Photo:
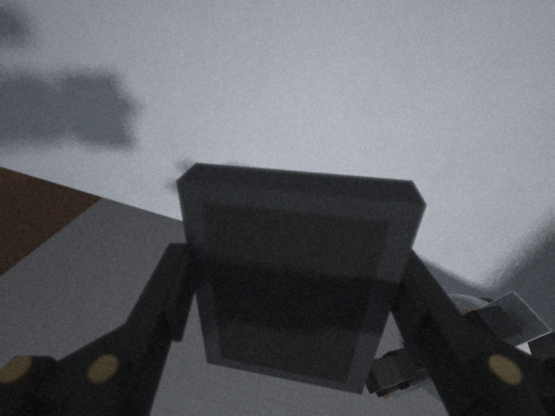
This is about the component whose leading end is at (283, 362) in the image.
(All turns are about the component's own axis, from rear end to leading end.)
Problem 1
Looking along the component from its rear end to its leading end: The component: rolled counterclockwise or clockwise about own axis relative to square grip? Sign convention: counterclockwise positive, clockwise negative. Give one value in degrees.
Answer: -11
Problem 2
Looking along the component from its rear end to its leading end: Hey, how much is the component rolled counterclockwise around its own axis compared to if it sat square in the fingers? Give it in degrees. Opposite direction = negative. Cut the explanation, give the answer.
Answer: -11
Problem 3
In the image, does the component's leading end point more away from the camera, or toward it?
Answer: Away
